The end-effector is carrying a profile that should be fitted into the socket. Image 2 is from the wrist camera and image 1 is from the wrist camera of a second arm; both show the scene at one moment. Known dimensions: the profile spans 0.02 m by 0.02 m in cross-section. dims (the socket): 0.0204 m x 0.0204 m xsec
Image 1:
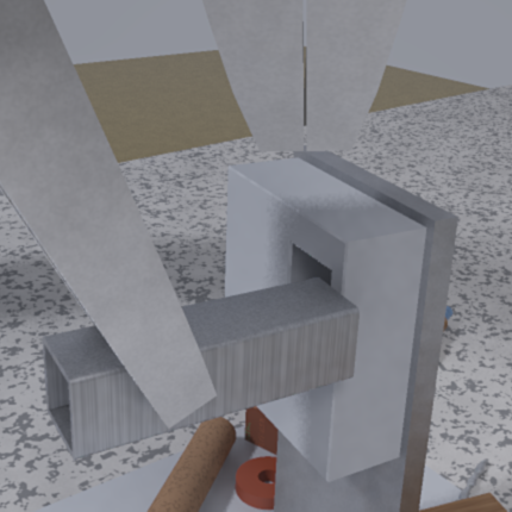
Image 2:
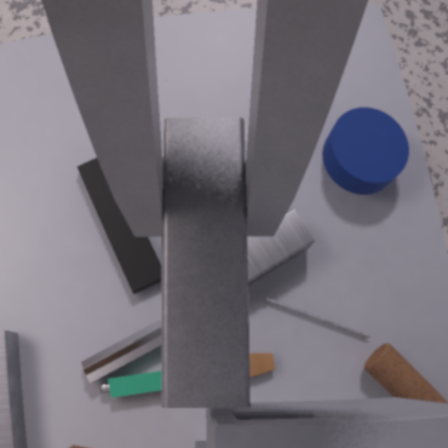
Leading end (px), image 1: (334, 326)
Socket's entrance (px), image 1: (307, 291)
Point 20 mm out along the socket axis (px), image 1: (240, 305)
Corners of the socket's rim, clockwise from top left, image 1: (290, 243), (330, 271), (324, 341), (286, 309)
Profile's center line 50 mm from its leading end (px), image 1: (146, 374)
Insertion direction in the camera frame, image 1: [0.84, -0.15, 0.52]
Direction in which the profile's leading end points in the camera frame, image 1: [0.84, -0.16, 0.52]
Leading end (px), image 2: (206, 405)
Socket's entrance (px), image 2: (279, 414)
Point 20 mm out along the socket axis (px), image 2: (278, 332)
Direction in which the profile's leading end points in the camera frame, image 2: [0.01, 0.99, -0.15]
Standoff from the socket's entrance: 2.5 mm
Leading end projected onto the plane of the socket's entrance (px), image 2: (206, 415)
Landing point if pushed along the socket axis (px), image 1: (342, 324)

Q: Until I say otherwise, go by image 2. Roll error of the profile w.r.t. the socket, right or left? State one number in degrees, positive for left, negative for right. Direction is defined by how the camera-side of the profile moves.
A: 1

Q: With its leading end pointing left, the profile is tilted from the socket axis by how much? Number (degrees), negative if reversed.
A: 0
